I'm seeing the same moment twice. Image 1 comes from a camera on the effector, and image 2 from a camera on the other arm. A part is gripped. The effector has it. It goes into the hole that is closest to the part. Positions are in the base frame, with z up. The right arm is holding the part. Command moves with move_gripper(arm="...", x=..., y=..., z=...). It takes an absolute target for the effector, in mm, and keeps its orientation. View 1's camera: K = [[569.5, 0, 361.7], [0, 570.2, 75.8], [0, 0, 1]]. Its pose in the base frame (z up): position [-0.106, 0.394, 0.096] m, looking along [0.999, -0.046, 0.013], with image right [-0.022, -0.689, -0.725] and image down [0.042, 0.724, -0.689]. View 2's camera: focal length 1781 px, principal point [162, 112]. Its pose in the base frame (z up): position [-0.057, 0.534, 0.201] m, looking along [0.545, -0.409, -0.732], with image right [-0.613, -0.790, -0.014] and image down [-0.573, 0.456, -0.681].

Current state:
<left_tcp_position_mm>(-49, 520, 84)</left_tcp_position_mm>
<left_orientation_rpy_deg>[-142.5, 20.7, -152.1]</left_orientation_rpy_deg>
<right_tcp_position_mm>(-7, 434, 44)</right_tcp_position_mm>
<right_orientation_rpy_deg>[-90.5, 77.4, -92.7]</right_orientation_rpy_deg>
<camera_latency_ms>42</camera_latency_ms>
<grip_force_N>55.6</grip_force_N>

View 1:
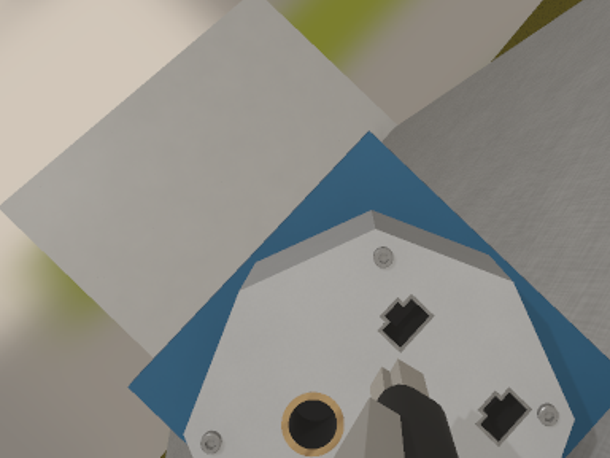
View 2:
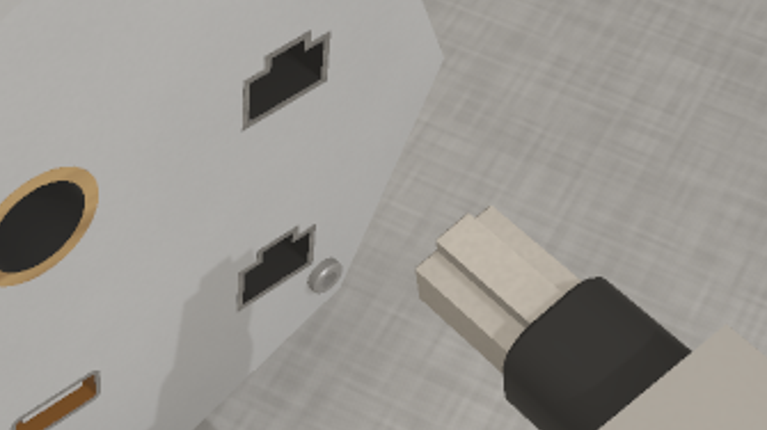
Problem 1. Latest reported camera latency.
42 ms
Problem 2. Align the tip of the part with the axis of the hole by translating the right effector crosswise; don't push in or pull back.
move_gripper(arm="right", x=-7, y=429, z=41)
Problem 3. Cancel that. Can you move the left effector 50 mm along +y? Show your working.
Now at (-49, 520, 84)
Move by (0, 50, 0)
x: -49 + 0 = -49
y: 520 + 50 = 570
z: 84 + 0 = 84
=> move_gripper(arm="left", x=-49, y=570, z=84)
